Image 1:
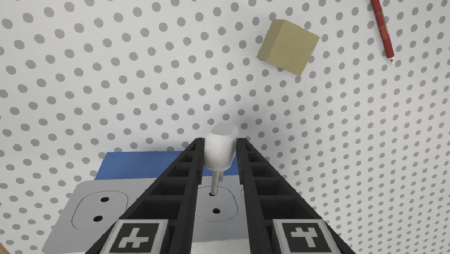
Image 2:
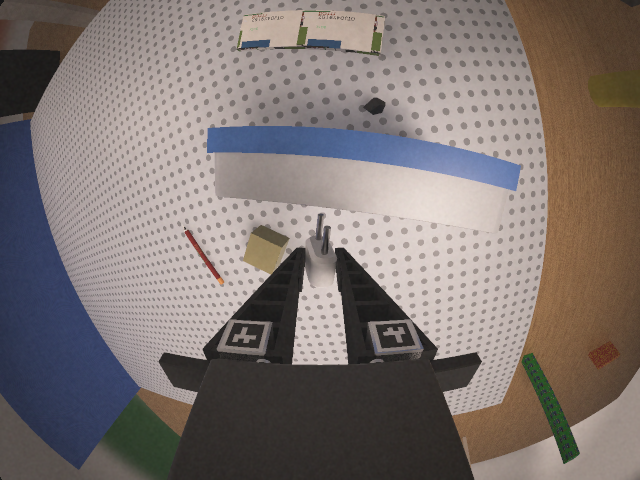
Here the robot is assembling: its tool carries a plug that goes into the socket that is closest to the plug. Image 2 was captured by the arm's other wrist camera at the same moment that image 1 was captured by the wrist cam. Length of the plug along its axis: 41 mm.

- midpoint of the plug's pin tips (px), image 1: (217, 186)
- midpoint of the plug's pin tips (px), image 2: (324, 220)
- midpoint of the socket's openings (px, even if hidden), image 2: (327, 193)
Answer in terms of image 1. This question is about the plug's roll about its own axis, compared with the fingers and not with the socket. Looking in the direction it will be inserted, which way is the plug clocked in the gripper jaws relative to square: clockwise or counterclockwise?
Clockwise
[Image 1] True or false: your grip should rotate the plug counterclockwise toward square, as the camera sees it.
True
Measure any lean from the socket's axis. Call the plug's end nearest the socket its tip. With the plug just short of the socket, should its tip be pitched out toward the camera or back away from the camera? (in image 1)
Back away from the camera
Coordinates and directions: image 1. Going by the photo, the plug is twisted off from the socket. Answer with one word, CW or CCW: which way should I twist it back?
CCW
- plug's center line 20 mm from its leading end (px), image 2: (320, 248)
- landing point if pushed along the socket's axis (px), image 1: (215, 206)
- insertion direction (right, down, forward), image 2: [0.08, -0.92, -0.38]
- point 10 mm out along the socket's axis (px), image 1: (215, 190)
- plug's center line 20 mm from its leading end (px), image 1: (219, 159)
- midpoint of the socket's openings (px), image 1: (214, 202)
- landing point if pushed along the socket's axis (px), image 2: (326, 194)
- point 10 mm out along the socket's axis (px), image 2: (326, 208)
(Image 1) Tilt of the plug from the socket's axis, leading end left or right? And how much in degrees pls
1 degree left
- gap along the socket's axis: 16 mm
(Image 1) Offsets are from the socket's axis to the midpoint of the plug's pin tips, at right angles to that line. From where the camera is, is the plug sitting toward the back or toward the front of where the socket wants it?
front
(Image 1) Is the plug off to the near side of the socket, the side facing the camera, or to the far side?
near
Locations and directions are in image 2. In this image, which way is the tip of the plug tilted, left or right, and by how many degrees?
Right, 2 degrees
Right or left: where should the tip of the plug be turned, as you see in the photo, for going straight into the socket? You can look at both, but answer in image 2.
left
